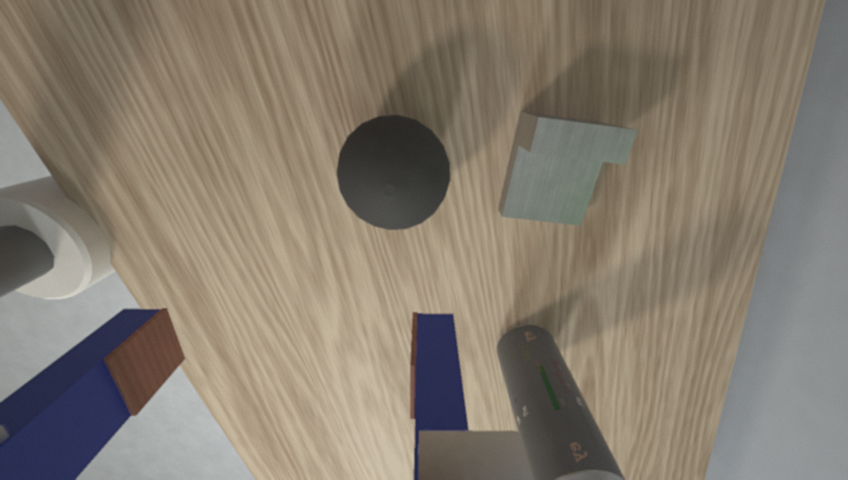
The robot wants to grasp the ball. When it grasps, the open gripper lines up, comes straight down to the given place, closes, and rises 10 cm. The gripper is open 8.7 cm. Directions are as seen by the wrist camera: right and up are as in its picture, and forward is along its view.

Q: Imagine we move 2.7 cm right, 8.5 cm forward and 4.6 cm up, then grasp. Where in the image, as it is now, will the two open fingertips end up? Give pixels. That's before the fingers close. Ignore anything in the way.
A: (320, 221) and (460, 223)

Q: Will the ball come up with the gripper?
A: No
